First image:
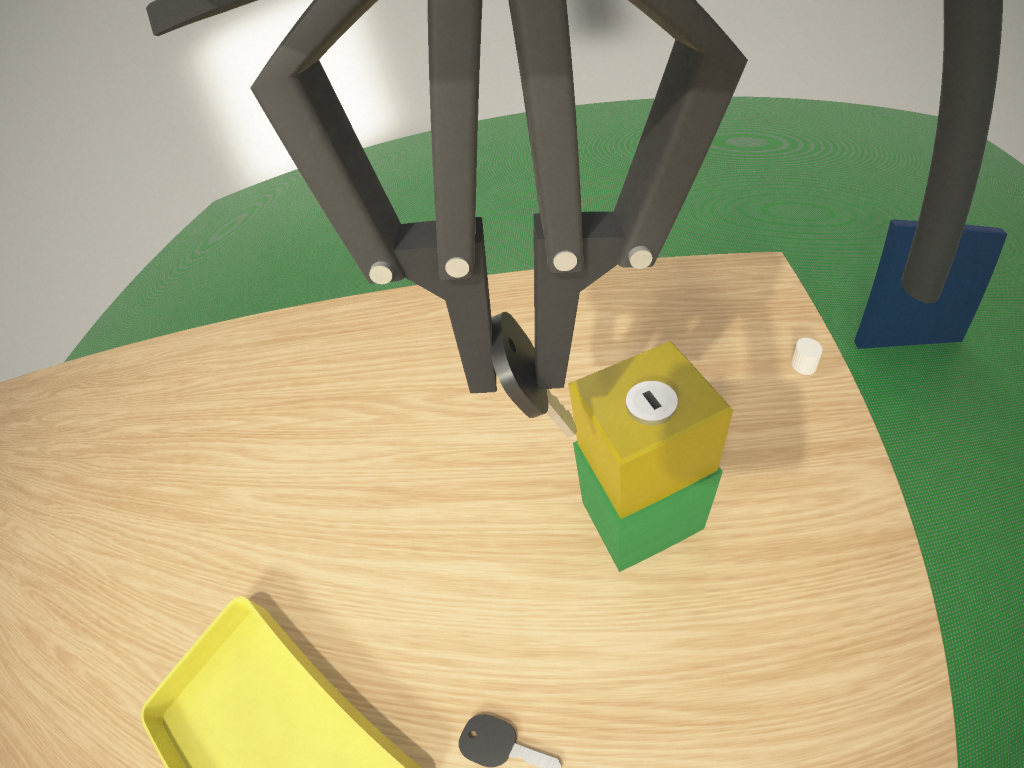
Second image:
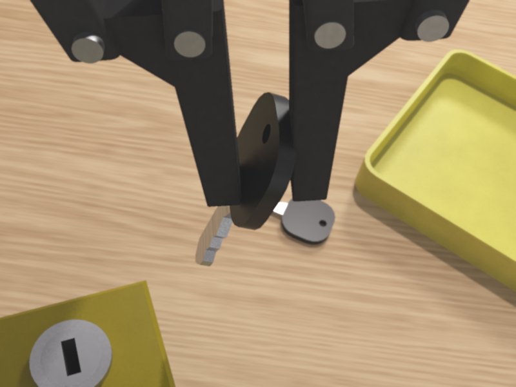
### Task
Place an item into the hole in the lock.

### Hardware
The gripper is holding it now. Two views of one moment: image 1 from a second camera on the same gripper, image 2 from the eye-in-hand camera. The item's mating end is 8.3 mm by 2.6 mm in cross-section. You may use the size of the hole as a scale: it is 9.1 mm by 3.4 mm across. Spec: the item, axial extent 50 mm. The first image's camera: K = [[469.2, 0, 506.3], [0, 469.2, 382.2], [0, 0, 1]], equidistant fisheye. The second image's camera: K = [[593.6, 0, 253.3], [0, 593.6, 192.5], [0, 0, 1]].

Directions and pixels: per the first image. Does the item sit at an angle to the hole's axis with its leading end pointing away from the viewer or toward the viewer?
Away
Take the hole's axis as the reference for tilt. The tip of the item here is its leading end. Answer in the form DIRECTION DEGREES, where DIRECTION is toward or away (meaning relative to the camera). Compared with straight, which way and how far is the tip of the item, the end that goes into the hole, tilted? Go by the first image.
away 9
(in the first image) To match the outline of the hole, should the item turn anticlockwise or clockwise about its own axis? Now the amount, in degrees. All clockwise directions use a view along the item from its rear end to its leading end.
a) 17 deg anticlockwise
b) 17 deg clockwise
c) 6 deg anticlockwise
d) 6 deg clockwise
a
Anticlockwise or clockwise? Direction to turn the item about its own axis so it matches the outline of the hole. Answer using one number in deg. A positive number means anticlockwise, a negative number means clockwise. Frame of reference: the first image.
17
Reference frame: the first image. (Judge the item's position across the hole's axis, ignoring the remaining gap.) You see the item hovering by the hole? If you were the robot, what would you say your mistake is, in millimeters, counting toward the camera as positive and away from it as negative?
+23 mm
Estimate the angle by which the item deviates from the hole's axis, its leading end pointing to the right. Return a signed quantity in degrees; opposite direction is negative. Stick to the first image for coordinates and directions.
15
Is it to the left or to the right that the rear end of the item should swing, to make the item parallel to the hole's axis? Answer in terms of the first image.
Right
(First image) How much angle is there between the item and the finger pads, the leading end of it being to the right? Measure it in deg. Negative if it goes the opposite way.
26
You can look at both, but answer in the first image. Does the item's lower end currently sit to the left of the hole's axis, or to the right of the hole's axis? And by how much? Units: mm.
Left, 27 mm
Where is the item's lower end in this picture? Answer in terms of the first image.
(572, 429)
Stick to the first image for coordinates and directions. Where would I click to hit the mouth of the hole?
(651, 400)
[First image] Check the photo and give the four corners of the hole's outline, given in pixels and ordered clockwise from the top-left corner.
(641, 393), (649, 390), (662, 406), (654, 410)
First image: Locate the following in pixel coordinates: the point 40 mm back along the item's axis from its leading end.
(514, 358)
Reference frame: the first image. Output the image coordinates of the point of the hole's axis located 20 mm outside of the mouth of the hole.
(652, 361)
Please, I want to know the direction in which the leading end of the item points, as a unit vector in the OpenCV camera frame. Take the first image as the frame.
[0.47, 0.52, 0.71]
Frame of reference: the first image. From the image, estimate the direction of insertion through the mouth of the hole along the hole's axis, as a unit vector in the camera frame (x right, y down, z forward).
[0.21, 0.68, 0.71]
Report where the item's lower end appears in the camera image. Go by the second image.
(200, 259)
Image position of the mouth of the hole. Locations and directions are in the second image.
(70, 356)
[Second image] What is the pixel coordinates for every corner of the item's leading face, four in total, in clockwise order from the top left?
(195, 254), (205, 256), (205, 264), (195, 263)
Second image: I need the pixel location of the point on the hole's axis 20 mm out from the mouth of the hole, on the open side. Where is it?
(58, 324)
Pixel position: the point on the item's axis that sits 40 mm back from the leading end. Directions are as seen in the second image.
(265, 151)
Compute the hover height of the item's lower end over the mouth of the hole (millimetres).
15 mm
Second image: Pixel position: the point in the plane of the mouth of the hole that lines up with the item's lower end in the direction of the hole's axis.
(198, 287)
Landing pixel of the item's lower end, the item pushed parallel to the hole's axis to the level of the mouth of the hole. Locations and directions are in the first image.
(577, 456)
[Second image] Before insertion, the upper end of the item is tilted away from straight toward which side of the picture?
Right
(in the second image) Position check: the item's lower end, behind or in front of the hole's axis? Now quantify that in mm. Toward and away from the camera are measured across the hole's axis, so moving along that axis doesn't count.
Behind, 14 mm
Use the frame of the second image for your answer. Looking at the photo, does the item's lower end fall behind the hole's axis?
Yes
